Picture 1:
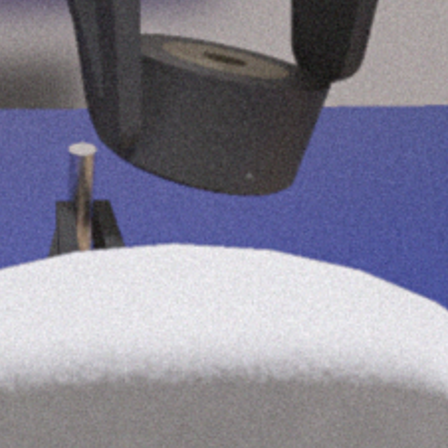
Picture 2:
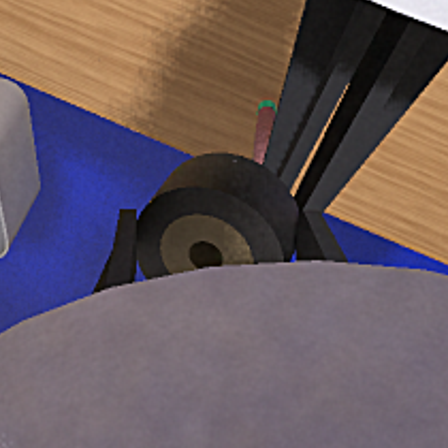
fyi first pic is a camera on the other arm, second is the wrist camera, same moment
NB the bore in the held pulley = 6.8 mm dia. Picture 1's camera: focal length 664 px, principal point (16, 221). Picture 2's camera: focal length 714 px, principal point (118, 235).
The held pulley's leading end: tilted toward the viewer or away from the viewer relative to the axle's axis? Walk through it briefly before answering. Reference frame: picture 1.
Leading end at (194, 156)
10 mm back along its center line: (213, 94)
If it were straight, that would be at (202, 95)
The difference has a component of 2.9 px away from the viewer
At about 2.46 px/mm, that's 2.9 / 2.46 = 1.2 mm
Its rear end leans asin(1.2 / 10) = 7° that way, so its leading end points toward the viewer
Answer: toward
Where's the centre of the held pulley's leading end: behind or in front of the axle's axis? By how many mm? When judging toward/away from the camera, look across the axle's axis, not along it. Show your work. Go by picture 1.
Picture 1: leading end at (194, 156), axle at (82, 149)
Picture 2: leading end at (228, 217), axle at (247, 307)
Let g be the gap along the axis, d the offset away from picture 1's camera, and s the offset to the right in picture 1
s ≈ 19.2 mm
In picture 1 it looks -0.7 mm out along the axis: 0.9 g + 0.43 d - 0.03 s = -0.7
In picture 2 it looks -5.6 mm across the axis (right is positive): -0.46 d - 0.89 s = -5.6
Solving: g = 11.8 mm, d = -25.0 mm
Answer: 25.0 mm in front
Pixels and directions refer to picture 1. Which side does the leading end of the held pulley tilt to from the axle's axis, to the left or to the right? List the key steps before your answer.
Leading end at (194, 156)
10 mm back along its center line: (213, 94)
If it were straight, that would be at (202, 95)
The difference has a component of 11.6 px to the right
At about 7.04 px/mm, that's 11.6 / 7.04 = 1.6 mm
Its rear end leans asin(1.6 / 10) = 9° that way, so its leading end points to the left
Answer: left
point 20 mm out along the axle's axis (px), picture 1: (86, 50)
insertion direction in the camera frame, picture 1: [0.02, 0.85, 0.52]
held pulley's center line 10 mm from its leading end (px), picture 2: (213, 242)
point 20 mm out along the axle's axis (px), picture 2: (242, 362)
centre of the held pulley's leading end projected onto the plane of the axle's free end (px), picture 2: (232, 190)
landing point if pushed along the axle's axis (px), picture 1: (185, 221)
